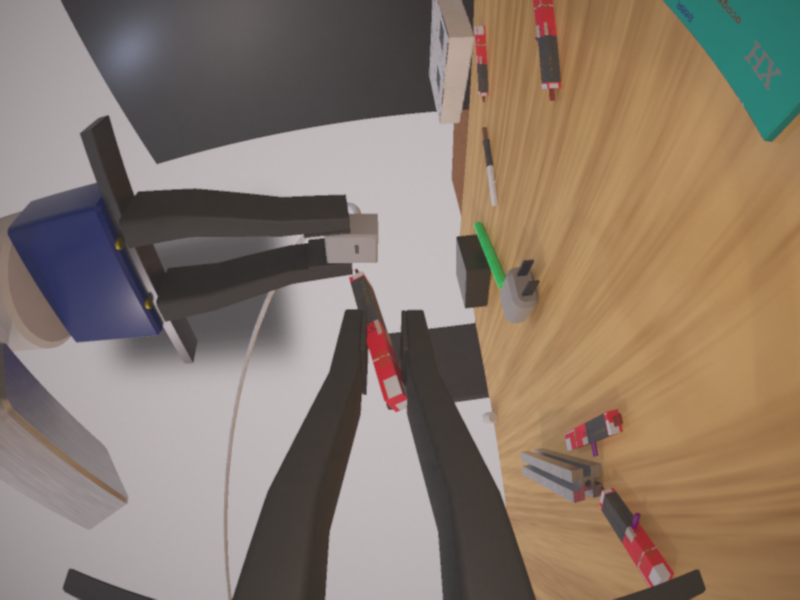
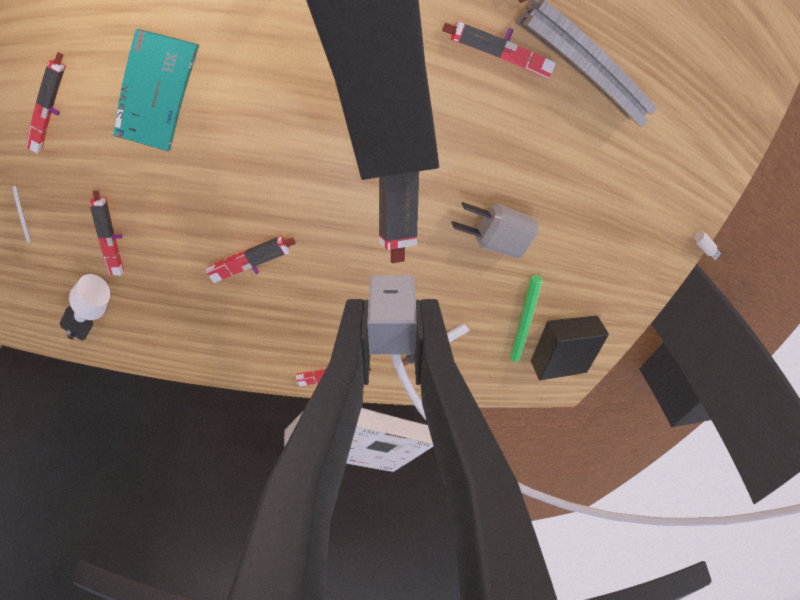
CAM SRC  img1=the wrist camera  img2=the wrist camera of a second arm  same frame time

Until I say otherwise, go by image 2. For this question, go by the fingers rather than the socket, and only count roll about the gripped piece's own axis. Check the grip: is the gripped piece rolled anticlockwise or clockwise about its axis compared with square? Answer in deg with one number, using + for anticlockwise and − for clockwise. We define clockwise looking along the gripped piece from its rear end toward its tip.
23
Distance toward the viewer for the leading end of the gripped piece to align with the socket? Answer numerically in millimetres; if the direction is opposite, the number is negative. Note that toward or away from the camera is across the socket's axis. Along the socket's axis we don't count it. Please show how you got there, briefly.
Image 2: tip at (397, 261), socket at (390, 291)
Image 1: tip at (357, 272), socket at (356, 249)
Let g be the gap along the axis, d the offset away from image 2's camera, and s the offset to the right in image 2
s ≈ 2.1 mm
In image 2 it looks 8.8 mm out along the axis: 0.72 g + 0.7 d - 0.01 s = 8.8
In image 1 it looks 1.2 mm across the axis (right is positive): 0.99 d + 0.11 s = 1.2
Solving: g = 11.3 mm, d = 1.0 mm
Answer: 1.0
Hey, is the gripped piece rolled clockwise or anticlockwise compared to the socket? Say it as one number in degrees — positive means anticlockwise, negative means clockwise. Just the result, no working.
23
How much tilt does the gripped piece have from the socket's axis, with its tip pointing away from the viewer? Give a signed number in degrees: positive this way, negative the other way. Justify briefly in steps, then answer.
If it were straight, the gripped piece would be seen about 50° from end-on
It's seen about 64° from end-on
Its rear end leans 64 - 50 = 14° away from the viewer, so its tip points toward the viewer
Answer: -14
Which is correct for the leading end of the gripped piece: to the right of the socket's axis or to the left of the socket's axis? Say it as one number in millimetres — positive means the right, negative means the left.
2.1
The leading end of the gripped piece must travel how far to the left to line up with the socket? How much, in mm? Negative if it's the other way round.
2.1
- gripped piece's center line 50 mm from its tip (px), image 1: (392, 381)
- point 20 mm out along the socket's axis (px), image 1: (353, 283)
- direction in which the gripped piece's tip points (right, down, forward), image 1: [-0.26, -0.68, 0.68]
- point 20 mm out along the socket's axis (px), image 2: (390, 239)
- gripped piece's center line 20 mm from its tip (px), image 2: (398, 195)
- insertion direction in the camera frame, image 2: [0.00, 0.71, 0.71]
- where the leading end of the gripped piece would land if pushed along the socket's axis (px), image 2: (397, 289)
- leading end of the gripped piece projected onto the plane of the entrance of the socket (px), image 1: (359, 253)
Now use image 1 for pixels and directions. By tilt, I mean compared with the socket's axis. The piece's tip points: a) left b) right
a
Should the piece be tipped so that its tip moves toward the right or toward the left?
Its tip should move toward the right.
